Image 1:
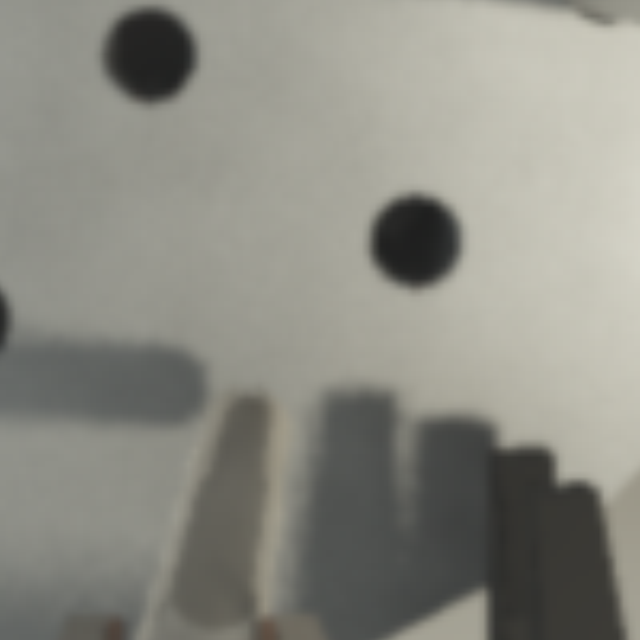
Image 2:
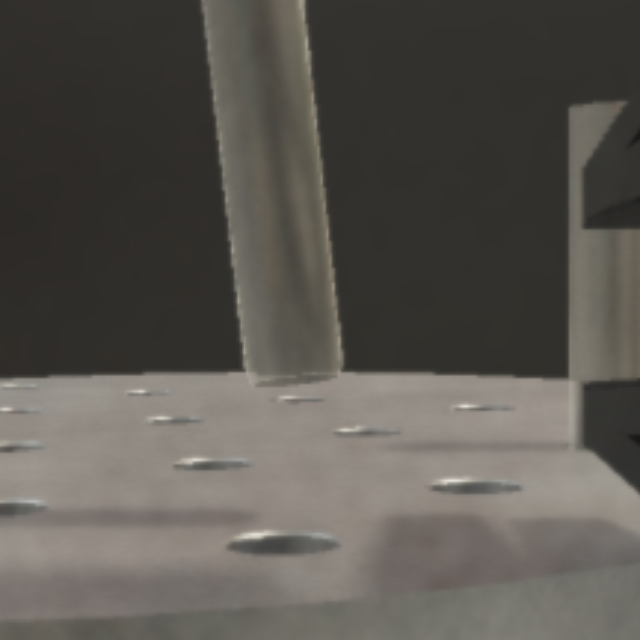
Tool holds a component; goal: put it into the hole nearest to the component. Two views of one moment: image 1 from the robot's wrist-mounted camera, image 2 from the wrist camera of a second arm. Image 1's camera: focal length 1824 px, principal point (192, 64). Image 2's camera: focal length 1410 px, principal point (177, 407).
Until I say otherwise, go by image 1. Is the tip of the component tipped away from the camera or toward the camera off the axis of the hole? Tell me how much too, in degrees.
Toward, 1°
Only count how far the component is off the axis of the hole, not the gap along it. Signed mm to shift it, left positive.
2.3 mm
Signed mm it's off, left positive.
-2.3 mm
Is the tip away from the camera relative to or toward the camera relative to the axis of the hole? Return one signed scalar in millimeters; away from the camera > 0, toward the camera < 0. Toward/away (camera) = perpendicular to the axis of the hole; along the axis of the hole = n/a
-10.9
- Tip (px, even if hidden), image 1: (246, 426)
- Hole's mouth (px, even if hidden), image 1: (229, 502)
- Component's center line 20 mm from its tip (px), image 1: (232, 496)
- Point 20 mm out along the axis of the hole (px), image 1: (233, 572)
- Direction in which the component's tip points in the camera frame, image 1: [0.09, -0.09, 0.99]
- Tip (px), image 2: (295, 380)
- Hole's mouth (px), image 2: (282, 542)
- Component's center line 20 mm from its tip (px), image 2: (269, 146)
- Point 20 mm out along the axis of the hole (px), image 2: (276, 289)
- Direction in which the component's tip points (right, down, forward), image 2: [0.12, 0.99, 0.11]
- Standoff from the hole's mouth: 11.9 mm
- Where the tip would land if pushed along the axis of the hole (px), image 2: (298, 517)
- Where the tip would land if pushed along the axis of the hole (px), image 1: (243, 394)
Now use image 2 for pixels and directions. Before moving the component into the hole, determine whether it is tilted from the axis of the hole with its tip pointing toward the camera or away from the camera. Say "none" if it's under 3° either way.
none
